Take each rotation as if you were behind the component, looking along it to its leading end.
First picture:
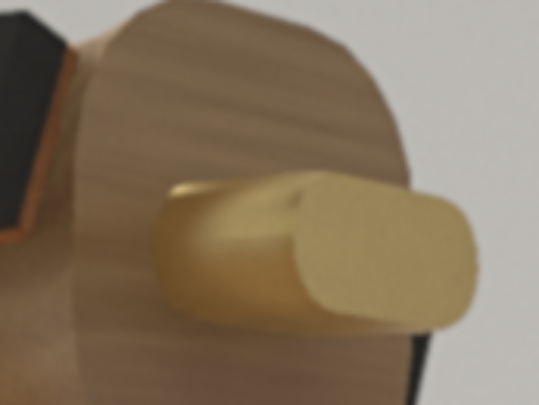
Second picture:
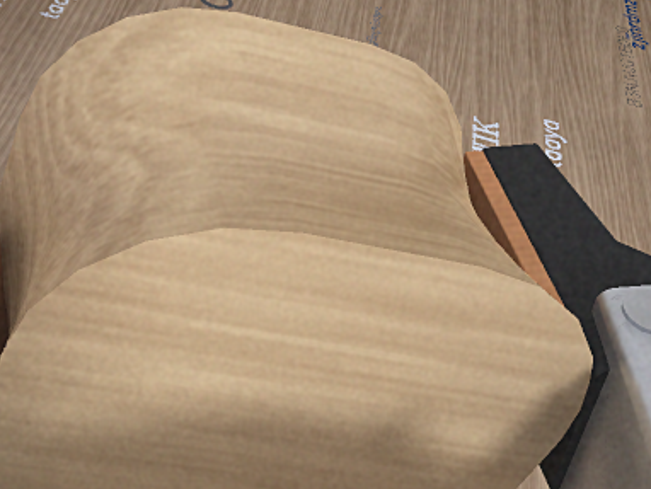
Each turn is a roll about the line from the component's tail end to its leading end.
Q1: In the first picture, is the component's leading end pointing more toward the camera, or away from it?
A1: Toward

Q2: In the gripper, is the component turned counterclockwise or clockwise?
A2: Clockwise
